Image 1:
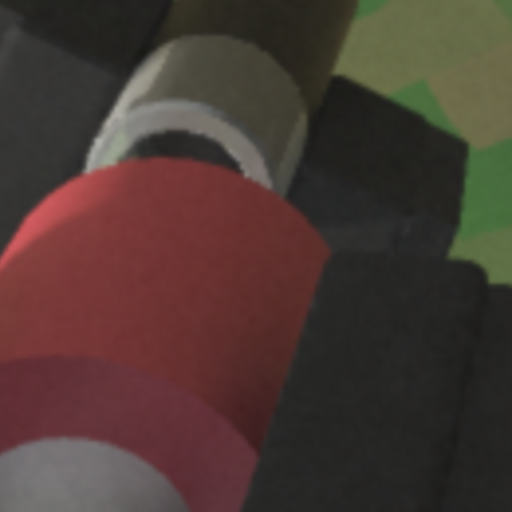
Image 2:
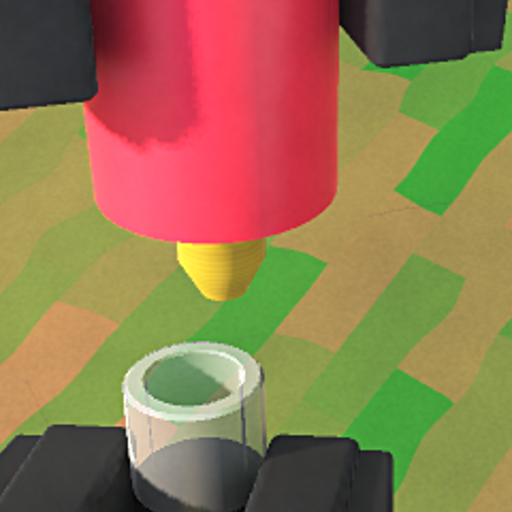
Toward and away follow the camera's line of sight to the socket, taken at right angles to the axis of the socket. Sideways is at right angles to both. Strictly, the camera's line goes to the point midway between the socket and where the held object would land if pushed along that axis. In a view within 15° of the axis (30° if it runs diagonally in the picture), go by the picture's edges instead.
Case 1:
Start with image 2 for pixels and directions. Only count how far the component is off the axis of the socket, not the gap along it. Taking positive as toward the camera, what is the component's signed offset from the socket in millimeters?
-2 mm

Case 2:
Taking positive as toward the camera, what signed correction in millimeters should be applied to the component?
+2 mm

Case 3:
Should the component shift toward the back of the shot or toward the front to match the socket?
Toward the front

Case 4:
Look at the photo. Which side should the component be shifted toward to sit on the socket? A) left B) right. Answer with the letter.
A

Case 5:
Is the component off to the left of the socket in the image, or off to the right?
It's off to the right.

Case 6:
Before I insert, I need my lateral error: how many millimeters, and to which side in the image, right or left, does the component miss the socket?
3 mm, right
